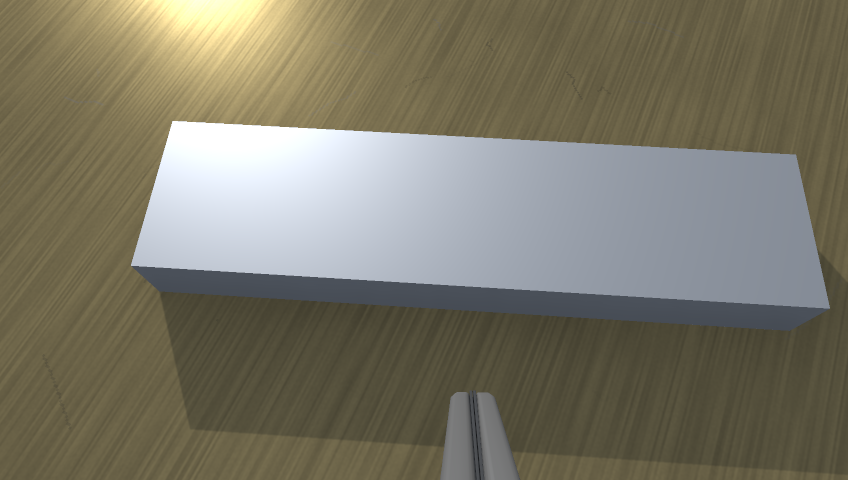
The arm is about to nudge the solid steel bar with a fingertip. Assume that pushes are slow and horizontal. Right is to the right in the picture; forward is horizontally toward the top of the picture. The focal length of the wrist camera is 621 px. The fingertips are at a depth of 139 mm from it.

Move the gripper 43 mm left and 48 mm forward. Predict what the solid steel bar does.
It slides, and turns clockwise by about 15° (seen from above).

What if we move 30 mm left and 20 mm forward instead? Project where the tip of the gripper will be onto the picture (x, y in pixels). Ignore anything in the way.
(345, 314)

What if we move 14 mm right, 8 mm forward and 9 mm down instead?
(524, 373)
